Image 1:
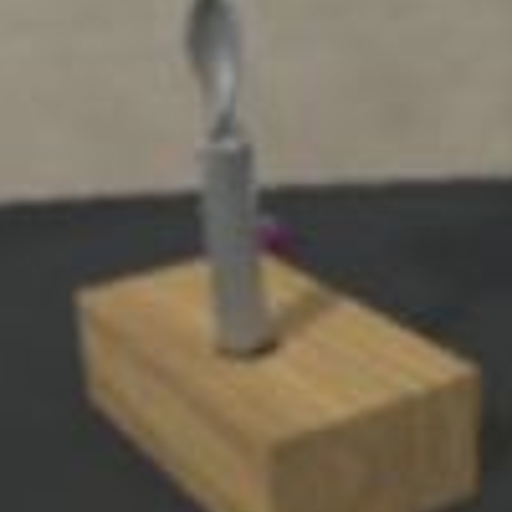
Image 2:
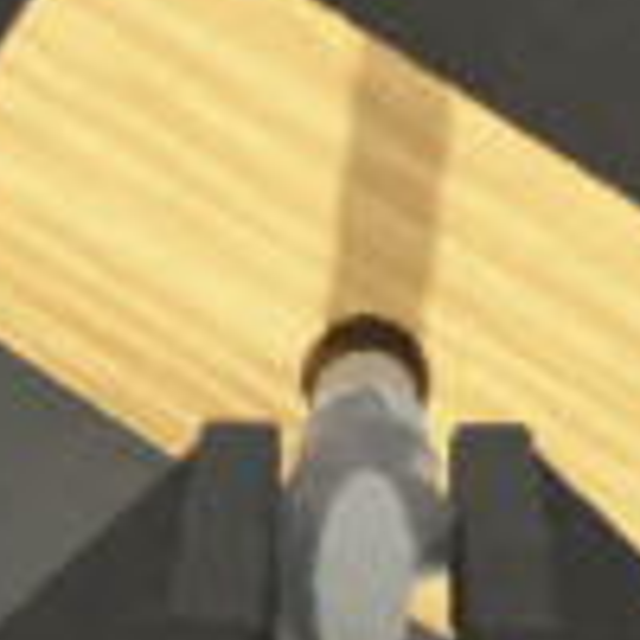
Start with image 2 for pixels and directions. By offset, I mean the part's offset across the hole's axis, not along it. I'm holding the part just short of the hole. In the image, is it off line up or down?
down
